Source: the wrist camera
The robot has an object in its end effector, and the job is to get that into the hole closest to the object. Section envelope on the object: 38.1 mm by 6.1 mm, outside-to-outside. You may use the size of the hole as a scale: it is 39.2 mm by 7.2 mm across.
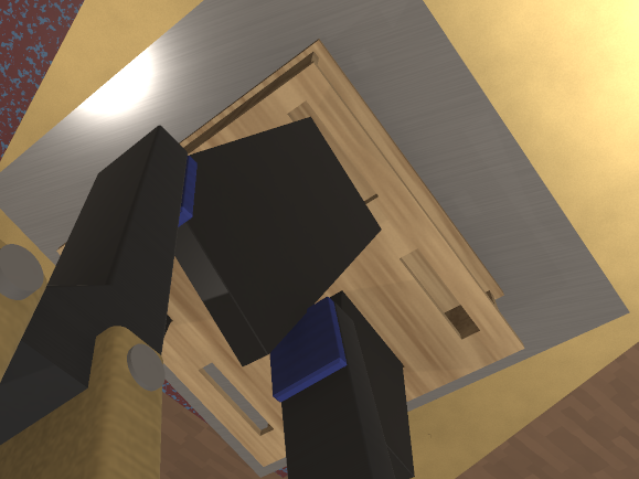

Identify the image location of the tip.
(337,177)
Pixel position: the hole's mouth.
(333,155)
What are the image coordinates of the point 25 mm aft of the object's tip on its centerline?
(308,196)
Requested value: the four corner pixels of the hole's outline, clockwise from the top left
(287,113), (306,100), (378,196), (359,208)
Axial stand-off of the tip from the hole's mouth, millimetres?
18.0 mm
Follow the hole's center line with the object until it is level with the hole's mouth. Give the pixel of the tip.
(338,155)
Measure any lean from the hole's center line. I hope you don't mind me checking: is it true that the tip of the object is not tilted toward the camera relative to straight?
Yes
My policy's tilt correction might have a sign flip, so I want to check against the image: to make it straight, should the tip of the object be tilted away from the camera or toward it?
The tip should be tilted toward the camera.
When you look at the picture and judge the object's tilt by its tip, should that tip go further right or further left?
The tip should go further left.
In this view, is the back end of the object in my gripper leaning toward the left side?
Yes
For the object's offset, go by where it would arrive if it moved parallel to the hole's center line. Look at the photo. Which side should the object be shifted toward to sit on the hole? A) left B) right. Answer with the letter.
A
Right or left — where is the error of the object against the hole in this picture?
Right
